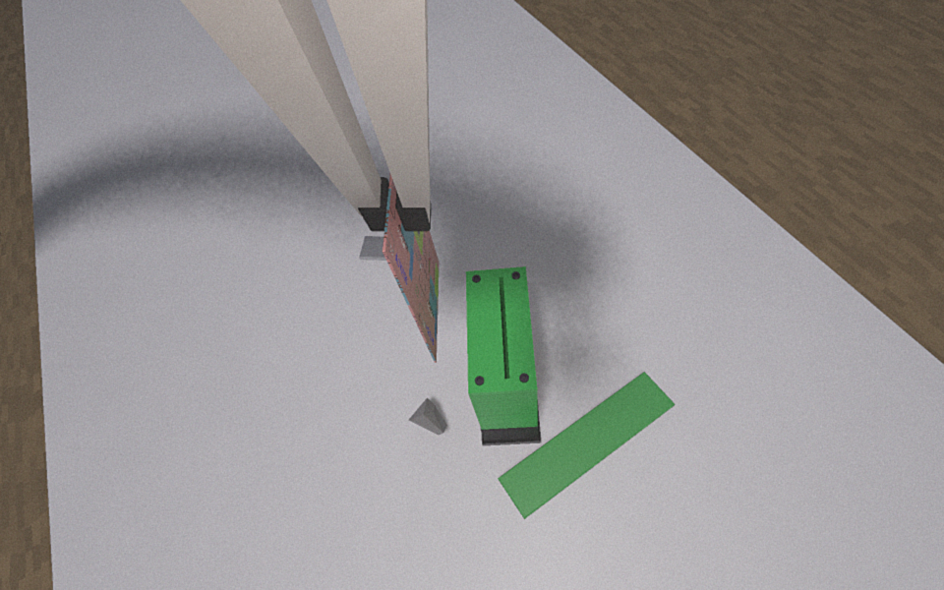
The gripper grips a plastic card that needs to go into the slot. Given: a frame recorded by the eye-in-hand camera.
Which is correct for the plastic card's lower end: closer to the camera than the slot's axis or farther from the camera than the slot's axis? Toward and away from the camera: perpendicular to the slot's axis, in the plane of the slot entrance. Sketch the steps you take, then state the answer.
Leading end at (437, 309), slot at (503, 325)
Gap along the axis ≈ 14.6 mm
Pushed straight in, it lands at (442, 323)
Its miss has a component of 16.3 px farther from the camera
Scale that way ≈ 1.8 px/mm
Offset = 16.3 / 1.8 = 9.1 mm
Answer: farther
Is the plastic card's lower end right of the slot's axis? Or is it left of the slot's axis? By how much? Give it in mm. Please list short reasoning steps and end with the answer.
Leading end at (437, 309), slot at (503, 325)
Gap along the axis ≈ 14.6 mm
Pushed straight in, it lands at (442, 323)
Its miss has a component of 59.6 px left
Scale that way ≈ 2.03 px/mm
Offset = 59.6 / 2.03 = 29.4 mm
Answer: left, 29.4 mm
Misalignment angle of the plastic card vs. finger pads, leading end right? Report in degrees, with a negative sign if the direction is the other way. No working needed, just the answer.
+7
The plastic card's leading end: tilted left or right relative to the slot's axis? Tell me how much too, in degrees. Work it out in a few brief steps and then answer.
Leading end at (437, 309)
50 mm back along its center line: (414, 247)
If it were straight, that would be at (414, 247)
The difference has a component of 0.0 px right
At about 2.6 px/mm, that's 0.0 / 2.6 = 0.0 mm
Its rear end leans asin(0.0 / 50) = 0° that way
Answer: 0°
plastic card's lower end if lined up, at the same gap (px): (502, 310)
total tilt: 0°
